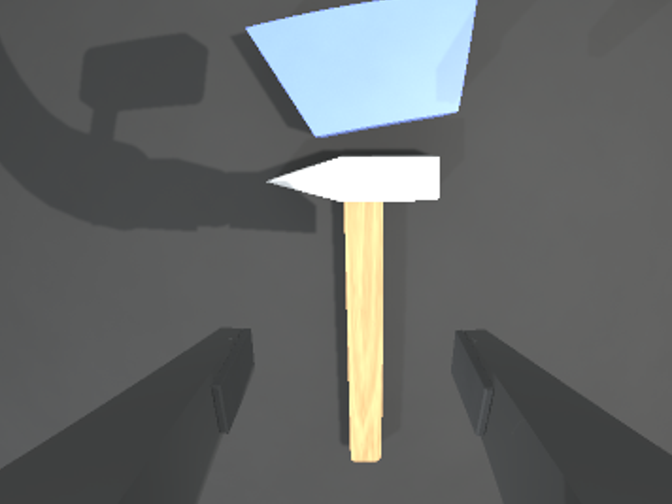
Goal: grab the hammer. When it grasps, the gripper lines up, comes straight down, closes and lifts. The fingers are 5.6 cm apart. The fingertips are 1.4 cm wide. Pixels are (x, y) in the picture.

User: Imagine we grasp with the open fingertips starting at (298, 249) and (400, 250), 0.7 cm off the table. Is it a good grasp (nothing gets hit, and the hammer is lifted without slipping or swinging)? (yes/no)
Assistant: yes
